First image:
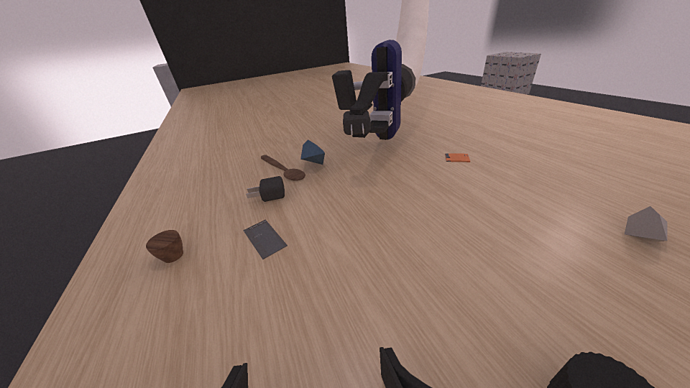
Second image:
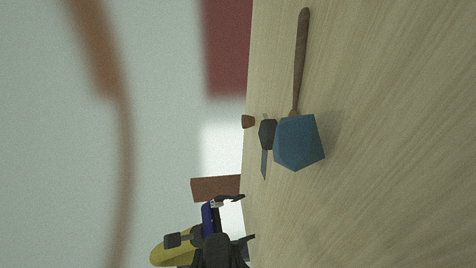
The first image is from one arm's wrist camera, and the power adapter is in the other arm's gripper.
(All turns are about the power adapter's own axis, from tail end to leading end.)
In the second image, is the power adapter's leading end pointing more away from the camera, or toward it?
Away
